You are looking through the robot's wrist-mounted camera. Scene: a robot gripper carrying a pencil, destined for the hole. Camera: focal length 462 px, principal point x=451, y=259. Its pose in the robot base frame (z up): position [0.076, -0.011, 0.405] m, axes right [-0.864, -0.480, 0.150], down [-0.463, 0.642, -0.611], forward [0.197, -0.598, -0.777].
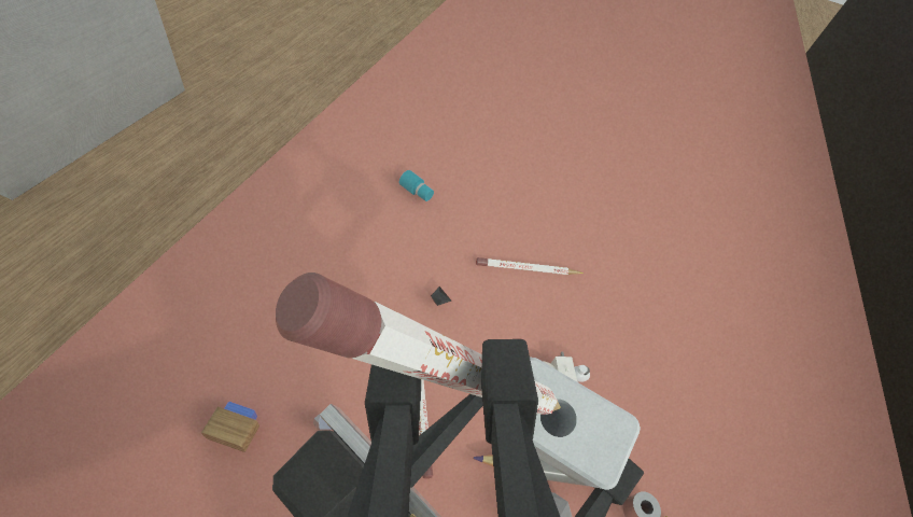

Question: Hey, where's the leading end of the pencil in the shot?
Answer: x=559, y=407
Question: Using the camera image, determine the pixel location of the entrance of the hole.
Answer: x=558, y=417
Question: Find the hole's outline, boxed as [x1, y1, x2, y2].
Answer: [540, 399, 576, 437]
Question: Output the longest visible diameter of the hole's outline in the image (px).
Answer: 39 px
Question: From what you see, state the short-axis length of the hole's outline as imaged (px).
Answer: 35 px
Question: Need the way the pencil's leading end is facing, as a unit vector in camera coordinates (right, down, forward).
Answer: [0.44, 0.36, 0.82]
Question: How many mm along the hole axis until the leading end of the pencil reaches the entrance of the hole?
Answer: Can't tell exactly from nearly end-on: roughly 0 to 18 mm. A look from the side would settle it.
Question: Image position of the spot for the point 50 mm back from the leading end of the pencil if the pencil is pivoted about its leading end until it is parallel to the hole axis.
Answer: x=603, y=387
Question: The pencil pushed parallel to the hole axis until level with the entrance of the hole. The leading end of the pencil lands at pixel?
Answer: x=557, y=408
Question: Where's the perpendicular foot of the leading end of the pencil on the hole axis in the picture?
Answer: x=560, y=417
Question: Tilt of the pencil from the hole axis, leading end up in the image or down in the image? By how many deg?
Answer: Down, 0.7°
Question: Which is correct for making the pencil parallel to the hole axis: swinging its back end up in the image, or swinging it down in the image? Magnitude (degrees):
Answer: Down, 0.7°
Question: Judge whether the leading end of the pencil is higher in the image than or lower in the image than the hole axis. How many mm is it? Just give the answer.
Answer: Higher, 3.2 mm
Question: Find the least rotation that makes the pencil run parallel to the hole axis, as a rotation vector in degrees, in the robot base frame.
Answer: [13, -22, 7]
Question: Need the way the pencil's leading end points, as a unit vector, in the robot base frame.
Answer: [-0.39, -0.47, -0.79]
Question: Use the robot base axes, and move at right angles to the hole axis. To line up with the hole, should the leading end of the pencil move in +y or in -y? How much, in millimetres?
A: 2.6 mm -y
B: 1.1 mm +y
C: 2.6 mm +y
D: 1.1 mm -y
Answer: C
